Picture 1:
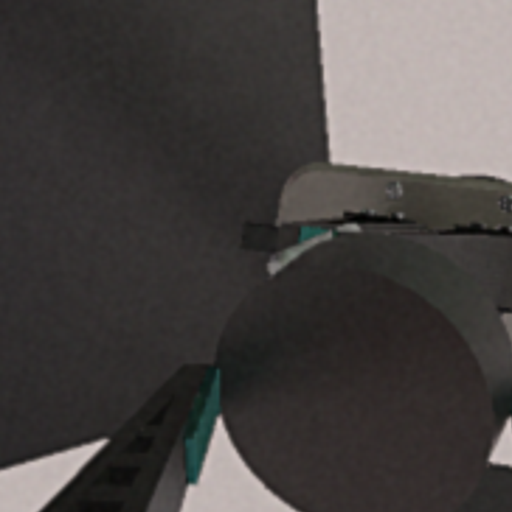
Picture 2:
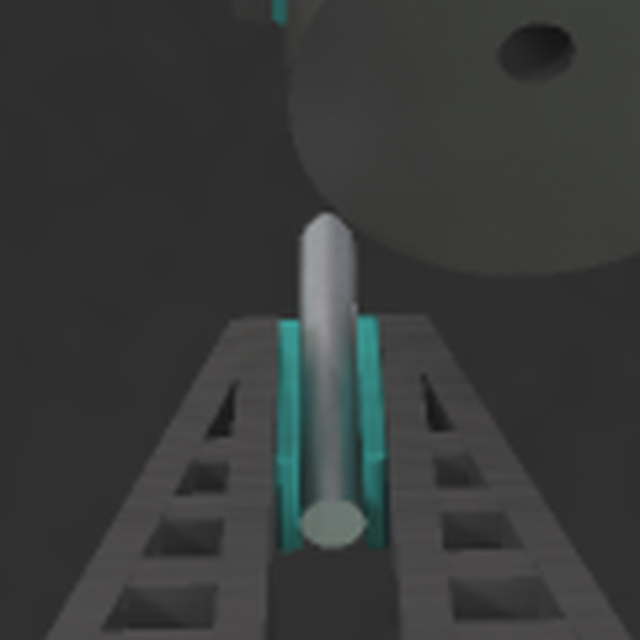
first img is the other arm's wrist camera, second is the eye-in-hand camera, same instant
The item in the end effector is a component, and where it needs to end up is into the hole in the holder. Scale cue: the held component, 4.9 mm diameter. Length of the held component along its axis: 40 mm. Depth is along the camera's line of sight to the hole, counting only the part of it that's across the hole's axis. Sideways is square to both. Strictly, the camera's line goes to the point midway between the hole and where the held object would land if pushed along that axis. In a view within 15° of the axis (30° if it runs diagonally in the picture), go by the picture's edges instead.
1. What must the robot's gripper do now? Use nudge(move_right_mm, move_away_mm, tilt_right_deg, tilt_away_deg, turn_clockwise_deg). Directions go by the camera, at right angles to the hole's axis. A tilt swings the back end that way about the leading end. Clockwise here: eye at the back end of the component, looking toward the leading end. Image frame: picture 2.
nudge(21.0, -16.9, 1, 9, 0)
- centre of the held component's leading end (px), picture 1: (275,268)
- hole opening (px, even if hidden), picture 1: (376,390)
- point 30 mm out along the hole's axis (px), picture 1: (427,323)
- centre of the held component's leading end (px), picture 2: (327,223)
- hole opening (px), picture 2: (536,53)
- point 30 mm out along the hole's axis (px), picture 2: (586,302)
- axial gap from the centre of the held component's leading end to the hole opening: 1 mm
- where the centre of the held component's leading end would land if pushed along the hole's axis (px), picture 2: (326,216)
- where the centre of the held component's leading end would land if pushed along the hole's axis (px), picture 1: (273,270)
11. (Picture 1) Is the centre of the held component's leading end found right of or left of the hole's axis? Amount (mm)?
27 mm left
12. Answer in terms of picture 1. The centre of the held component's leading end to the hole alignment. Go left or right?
right
